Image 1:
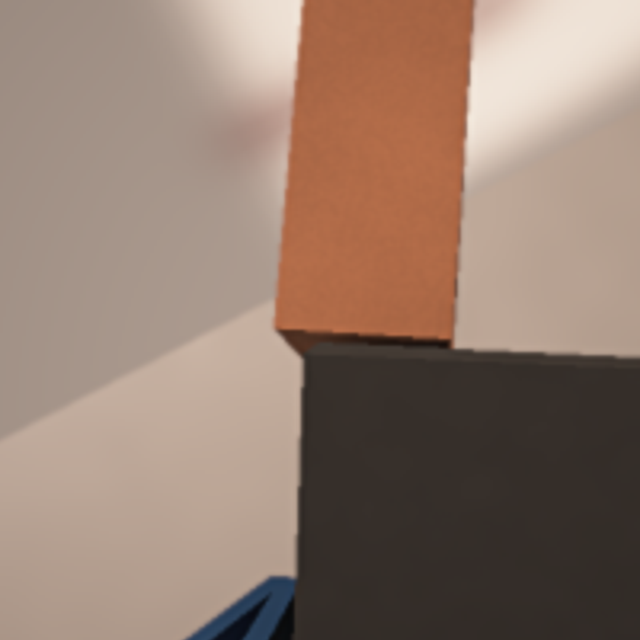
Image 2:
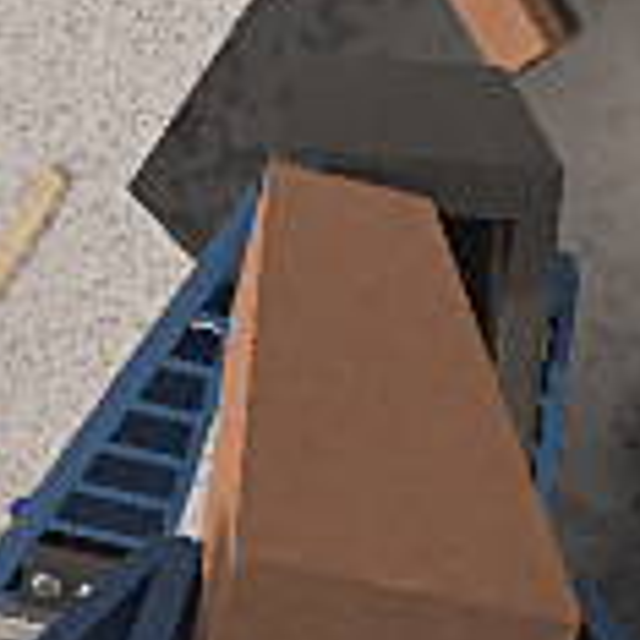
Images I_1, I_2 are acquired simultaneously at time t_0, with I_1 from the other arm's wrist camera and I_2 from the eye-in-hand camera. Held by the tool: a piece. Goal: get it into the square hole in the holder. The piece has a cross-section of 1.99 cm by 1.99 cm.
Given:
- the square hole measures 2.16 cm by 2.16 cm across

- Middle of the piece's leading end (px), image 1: (371, 354)
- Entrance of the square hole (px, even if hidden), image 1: (467, 383)
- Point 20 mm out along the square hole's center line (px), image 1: (468, 220)
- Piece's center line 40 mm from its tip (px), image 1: (393, 49)
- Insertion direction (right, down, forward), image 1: [-0.01, 0.99, -0.12]
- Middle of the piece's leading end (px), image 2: (330, 257)
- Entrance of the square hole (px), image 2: (416, 297)
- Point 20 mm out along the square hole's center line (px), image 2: (421, 352)
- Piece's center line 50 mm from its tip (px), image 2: (342, 418)
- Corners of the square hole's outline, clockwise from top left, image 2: (336, 206), (512, 220), (494, 386), (323, 372)
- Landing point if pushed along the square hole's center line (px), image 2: (331, 248)
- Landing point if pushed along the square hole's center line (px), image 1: (370, 387)
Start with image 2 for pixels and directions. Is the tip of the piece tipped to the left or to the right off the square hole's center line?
Left
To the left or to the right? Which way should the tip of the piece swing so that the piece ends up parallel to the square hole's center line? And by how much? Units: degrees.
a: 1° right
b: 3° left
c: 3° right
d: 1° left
c
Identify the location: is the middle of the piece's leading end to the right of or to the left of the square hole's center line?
Left
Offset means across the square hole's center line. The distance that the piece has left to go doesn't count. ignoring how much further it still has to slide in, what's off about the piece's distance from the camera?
it's too close
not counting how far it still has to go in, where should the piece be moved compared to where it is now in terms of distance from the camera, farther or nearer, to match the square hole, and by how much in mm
farther, 6 mm
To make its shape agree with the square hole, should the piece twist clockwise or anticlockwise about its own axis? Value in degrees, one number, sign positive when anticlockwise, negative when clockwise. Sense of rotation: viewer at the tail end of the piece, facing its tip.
9
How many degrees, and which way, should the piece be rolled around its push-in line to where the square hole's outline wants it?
9° counterclockwise.
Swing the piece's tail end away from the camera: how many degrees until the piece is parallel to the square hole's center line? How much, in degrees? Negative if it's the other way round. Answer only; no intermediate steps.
0
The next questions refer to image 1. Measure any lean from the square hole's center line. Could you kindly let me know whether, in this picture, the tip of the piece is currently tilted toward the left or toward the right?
The tip is tilted toward the left.
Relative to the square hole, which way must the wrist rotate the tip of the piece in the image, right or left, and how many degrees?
Right, 3 degrees
